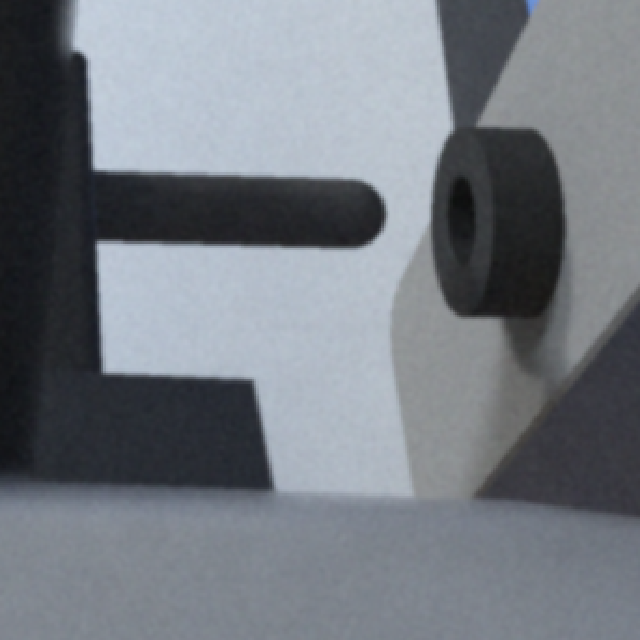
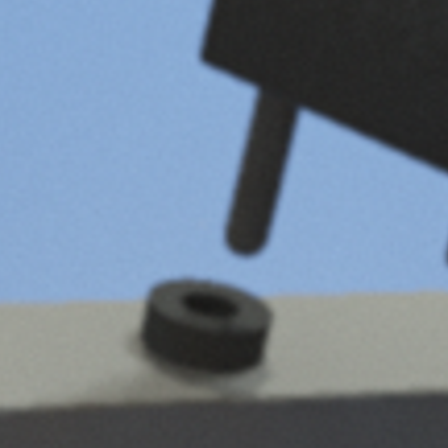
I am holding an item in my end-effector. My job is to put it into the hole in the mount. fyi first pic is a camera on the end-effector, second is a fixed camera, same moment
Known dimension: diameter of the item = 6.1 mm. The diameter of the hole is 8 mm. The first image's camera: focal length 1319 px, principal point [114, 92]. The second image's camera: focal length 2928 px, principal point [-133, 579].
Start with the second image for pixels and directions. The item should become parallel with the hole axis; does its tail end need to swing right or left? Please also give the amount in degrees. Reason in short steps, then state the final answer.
Tip at [241, 255]
20 mm back along its center line: [275, 114]
If it were straight, that would be at [272, 114]
The difference has a component of 3.4 px right
At about 7.82 px/mm, that's 3.4 / 7.82 = 0.4 mm
Its tail end leans asin(0.4 / 20) = 1° that way, so its tip points left
Final answer: Left, 1°
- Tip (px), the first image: [384, 214]
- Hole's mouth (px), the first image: [459, 221]
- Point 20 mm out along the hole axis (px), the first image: [238, 216]
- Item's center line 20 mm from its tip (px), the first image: [156, 208]
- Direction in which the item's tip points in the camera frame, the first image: [1.00, 0.04, 0.09]
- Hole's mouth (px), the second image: [210, 304]
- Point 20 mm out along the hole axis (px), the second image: [239, 165]
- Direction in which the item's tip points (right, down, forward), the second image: [-0.16, 0.86, 0.48]
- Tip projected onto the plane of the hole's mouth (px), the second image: [230, 307]
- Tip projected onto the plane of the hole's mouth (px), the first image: [469, 216]
